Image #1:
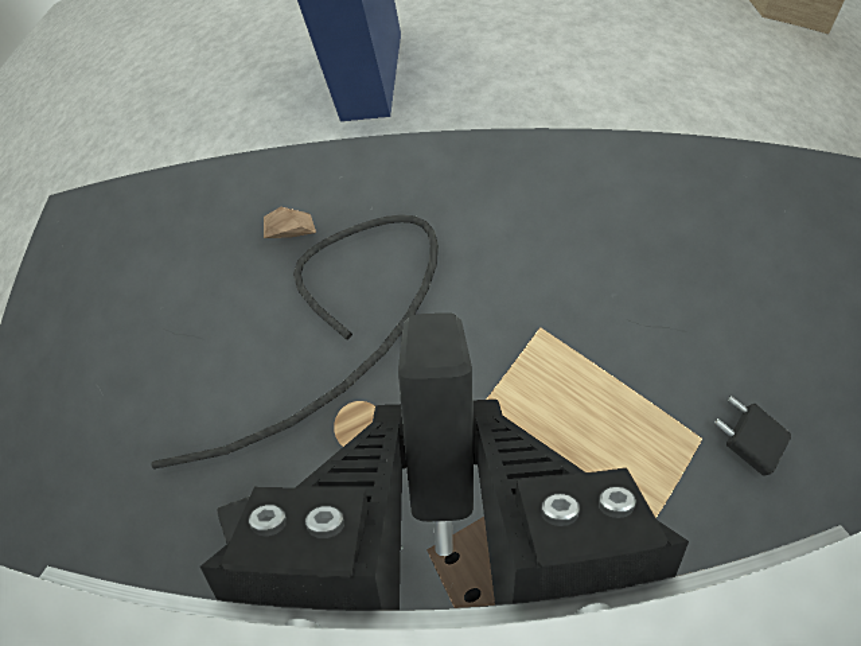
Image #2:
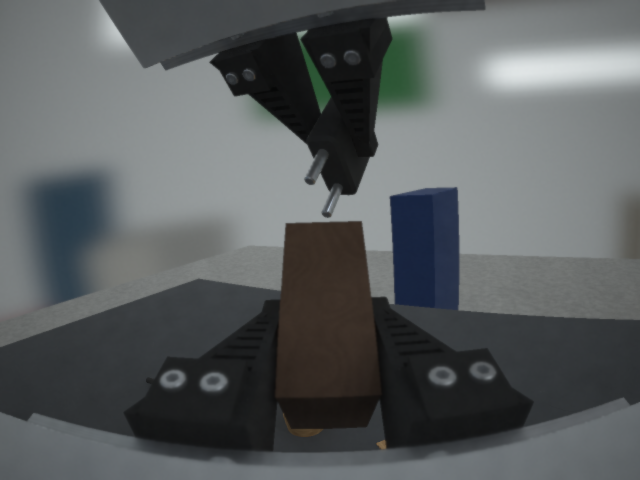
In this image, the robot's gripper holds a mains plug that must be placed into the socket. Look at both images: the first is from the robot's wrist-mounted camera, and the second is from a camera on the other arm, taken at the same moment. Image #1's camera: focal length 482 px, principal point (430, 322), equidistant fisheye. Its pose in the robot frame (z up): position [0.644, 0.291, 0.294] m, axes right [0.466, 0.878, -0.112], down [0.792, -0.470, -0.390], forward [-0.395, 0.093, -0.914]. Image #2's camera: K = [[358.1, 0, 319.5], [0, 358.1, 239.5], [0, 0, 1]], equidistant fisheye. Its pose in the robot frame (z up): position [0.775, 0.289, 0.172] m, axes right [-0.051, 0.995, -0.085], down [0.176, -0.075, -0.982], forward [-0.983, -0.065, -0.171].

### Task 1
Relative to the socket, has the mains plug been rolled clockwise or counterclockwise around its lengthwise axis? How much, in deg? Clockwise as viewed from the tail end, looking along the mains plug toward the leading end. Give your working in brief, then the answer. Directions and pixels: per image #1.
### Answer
Across its leading end, its midline runs from (435, 525) to (451, 525)
Matched to the socket, that would run from (435, 527) to (450, 523)
So it's rolled about 17° clockwise
=> 17 degrees clockwise

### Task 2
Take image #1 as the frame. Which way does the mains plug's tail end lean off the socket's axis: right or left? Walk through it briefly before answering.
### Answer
Leading end at (443, 525)
50 mm back along its center line: (434, 351)
If it were straight, that would be at (347, 367)
The difference has a component of 79.1 px right
At about 4.58 px/mm, that's 79.1 / 4.58 = 17.3 mm
Its tail end leans asin(17.3 / 50) = 20° that way, so its leading end points left
=> Right

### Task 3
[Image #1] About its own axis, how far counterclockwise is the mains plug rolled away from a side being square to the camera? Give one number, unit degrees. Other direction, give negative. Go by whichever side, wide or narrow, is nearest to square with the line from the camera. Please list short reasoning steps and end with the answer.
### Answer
Across its leading end, its midline runs from (435, 525) to (451, 525)
Square to the camera, that would run from (435, 525) to (451, 525)
So it's rolled about 0°
=> 0

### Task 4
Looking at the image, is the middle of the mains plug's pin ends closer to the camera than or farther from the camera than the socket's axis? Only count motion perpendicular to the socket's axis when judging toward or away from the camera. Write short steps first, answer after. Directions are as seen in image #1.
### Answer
Image #1: leading end at (443, 525), socket at (461, 575)
Image #2: leading end at (317, 199), socket at (308, 254)
Let g be the gap along the axis, d the offset away from image #1's camera, and s the offset to the right in image #1
s ≈ 3.4 mm
In image #1 it looks 14.1 mm out along the axis: 0.73 g + 0.68 d - 0.01 s = 14.1
In image #2 it looks 20.7 mm out along the axis: 0.77 g - 0.64 d = 20.7
Solving: g = 23.3 mm, d = -4.3 mm
=> Closer

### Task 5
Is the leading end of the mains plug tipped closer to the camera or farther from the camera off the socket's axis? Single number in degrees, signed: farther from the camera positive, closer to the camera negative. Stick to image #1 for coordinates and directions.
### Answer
12

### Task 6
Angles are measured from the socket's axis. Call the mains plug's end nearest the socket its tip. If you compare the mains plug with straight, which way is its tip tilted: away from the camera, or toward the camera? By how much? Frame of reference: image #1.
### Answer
Away from the camera, 12 degrees

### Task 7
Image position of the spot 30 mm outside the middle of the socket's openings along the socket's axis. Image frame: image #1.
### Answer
(415, 507)

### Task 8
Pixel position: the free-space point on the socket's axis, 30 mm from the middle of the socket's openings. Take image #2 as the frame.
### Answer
(309, 196)

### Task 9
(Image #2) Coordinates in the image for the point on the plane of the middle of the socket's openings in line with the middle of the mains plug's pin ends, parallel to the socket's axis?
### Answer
(318, 245)

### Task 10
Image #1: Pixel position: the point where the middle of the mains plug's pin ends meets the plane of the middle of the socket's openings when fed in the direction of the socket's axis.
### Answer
(477, 577)

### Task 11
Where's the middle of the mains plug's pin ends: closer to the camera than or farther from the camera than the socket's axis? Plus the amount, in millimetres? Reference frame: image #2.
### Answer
4.3 mm closer
